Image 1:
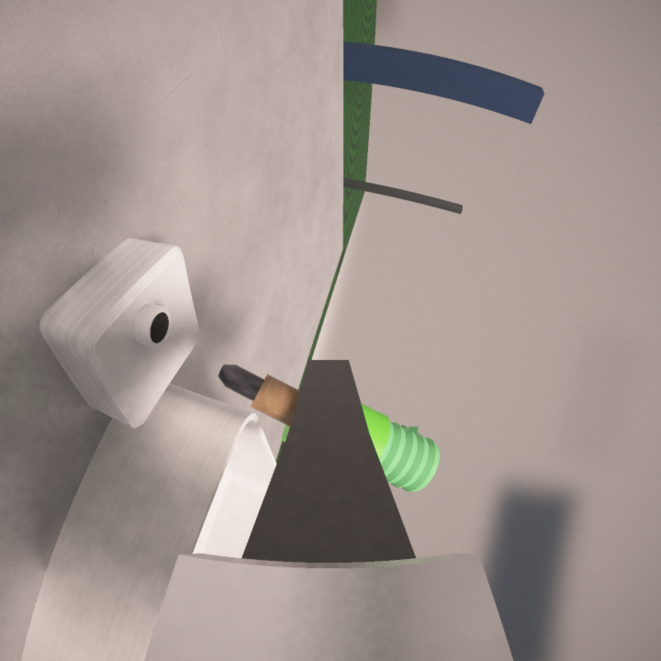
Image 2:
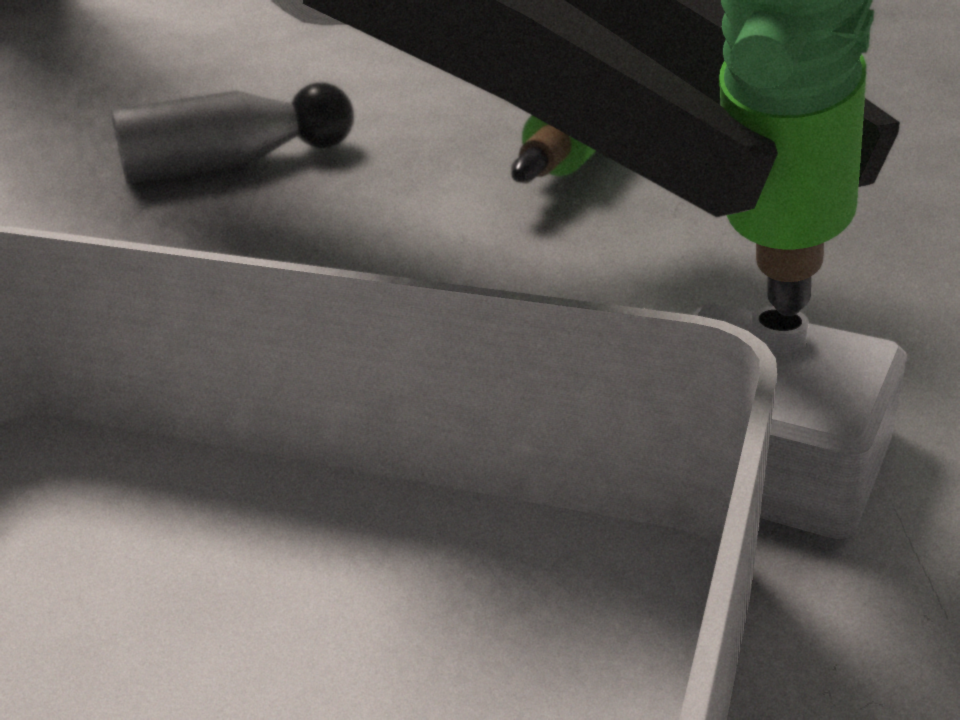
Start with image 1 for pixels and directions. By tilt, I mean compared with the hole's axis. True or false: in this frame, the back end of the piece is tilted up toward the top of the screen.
False

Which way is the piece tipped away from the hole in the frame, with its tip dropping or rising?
rising

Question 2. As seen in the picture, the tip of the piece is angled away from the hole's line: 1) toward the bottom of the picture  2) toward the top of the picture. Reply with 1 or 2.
2

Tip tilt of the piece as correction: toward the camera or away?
As correction, the tip should be tilted 16.3° away from the camera.

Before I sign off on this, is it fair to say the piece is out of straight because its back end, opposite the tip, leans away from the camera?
Yes

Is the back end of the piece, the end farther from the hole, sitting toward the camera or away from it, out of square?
Away from it

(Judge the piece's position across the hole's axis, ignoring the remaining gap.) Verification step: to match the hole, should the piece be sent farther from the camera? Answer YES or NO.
NO

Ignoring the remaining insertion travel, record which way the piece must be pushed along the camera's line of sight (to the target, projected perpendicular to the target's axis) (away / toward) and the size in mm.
Toward, 17.2 mm

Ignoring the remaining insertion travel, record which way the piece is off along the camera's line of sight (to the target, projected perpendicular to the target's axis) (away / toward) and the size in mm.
Away, 17.2 mm

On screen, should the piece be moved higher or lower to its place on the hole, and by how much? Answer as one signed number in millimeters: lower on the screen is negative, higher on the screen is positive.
+5.9 mm

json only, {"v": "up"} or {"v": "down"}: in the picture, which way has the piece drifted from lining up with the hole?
{"v": "down"}

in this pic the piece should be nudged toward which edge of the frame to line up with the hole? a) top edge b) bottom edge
a
